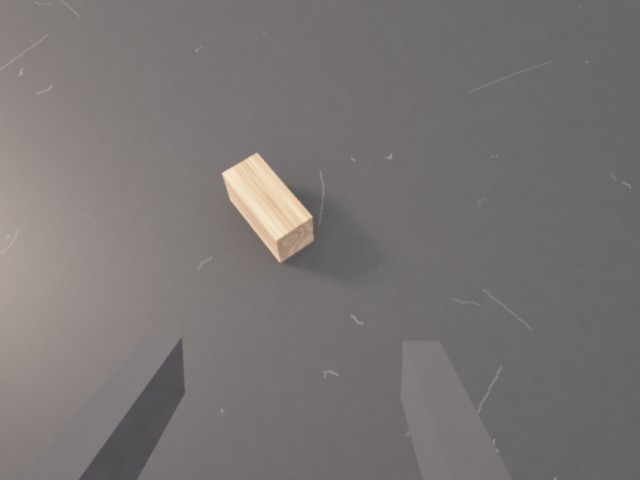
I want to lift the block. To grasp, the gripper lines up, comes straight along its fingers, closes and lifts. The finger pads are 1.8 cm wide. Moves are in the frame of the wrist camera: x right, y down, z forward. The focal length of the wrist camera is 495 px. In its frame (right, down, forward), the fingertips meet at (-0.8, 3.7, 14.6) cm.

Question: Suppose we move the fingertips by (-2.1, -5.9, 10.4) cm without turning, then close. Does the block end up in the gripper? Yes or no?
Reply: Yes
